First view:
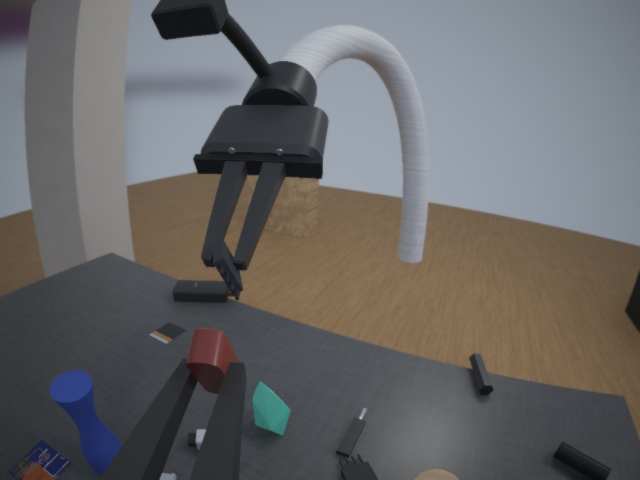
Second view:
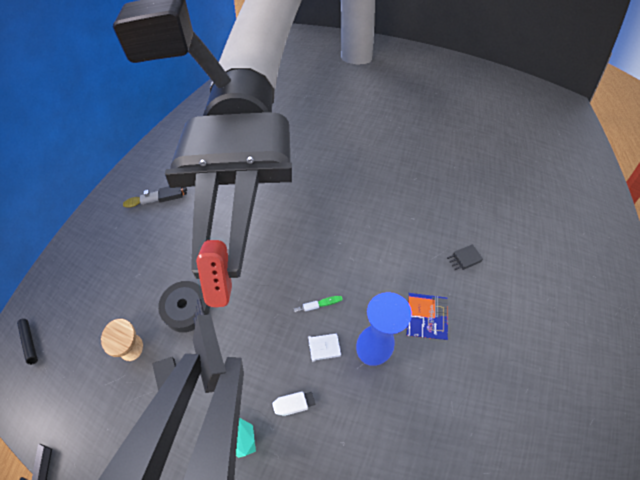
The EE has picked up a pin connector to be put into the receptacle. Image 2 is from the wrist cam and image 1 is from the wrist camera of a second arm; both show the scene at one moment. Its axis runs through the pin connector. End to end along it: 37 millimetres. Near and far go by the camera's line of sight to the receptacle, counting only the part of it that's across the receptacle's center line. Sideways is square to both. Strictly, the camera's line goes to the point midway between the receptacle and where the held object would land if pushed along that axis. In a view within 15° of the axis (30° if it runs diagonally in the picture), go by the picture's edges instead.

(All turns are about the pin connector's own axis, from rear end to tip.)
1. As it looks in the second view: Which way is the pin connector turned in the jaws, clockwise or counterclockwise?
clockwise

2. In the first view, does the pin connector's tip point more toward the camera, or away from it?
toward
